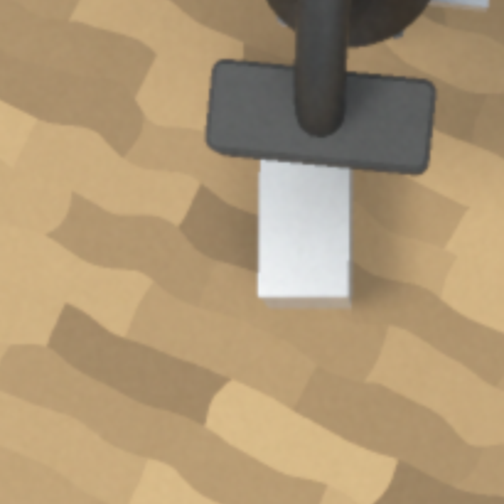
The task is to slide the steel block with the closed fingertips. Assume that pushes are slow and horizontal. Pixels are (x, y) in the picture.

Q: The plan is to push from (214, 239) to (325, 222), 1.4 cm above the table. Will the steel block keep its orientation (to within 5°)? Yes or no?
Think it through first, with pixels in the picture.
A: In the picture, it goes mostly right.
The center of mass is at (308, 204).
The push's line passes below the center of mass.
Pushing right, below the center of mass, turns it counterclockwise.
Answer: No
